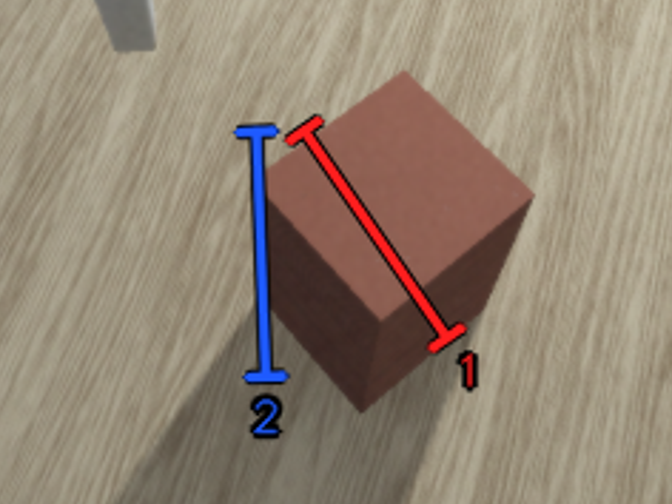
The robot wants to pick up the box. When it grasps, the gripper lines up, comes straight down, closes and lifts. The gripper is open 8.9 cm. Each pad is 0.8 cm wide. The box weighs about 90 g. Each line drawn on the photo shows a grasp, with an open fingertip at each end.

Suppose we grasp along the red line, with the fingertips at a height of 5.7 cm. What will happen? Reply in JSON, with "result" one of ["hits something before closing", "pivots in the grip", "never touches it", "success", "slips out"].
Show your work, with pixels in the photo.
Open fingertips: (304, 130) and (446, 337)
Way in: clear.
The fingers overlap it by 4.1 cm from their tips.
Width at the pads: 5.9 cm
Once gripped, the pads press on it about 10° from head-on.
Weight: about 90 g
Center of mass: (381, 251), 0.3 cm horizontally from the middle of where it's gripped
The pads can hold that.
Answer: {"result": "success"}
